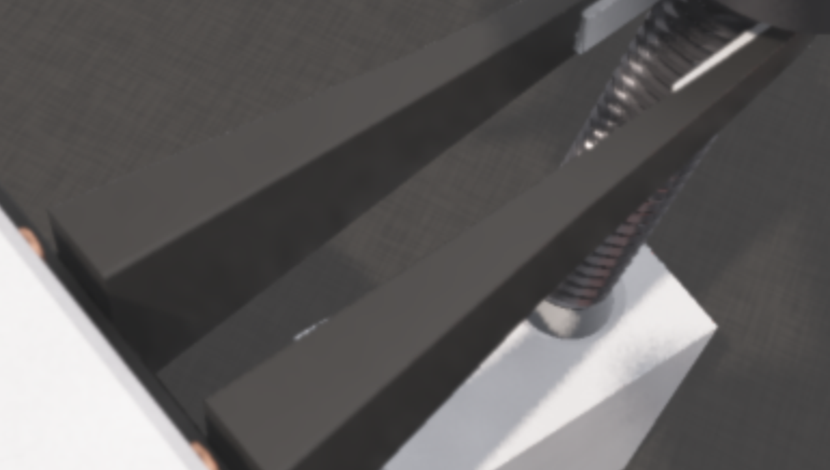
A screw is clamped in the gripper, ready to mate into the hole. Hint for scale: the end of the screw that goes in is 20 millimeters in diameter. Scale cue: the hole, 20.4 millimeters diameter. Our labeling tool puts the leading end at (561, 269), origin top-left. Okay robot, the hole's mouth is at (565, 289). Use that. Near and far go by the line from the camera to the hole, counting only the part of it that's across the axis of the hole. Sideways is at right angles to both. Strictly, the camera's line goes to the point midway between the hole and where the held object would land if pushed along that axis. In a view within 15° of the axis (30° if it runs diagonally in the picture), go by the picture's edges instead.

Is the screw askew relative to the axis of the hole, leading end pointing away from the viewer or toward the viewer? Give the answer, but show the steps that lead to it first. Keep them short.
Leading end at (561, 269)
50 mm back along its center line: (672, 92)
If it were straight, that would be at (622, 122)
The difference has a component of 51.2 px away from the viewer
At about 4.86 px/mm, that's 51.2 / 4.86 = 10.5 mm
Its top leans asin(10.5 / 50) = 12° that way, so its leading end points toward the viewer
Final answer: toward
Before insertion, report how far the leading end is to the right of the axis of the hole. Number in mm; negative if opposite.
-2.1
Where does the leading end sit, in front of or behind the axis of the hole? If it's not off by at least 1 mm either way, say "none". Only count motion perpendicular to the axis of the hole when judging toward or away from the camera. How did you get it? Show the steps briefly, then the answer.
Leading end at (561, 269), hole at (565, 289)
Gap along the axis ≈ 14.7 mm
Pushed straight in, it lands at (547, 304)
Its miss has a component of 21.4 px toward the viewer
Scale that way ≈ 4.34 px/mm
Offset = 21.4 / 4.34 = 4.9 mm
Final answer: in front
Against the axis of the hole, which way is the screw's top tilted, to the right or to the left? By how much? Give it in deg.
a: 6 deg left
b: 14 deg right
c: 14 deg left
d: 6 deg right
d
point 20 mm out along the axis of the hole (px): (586, 240)
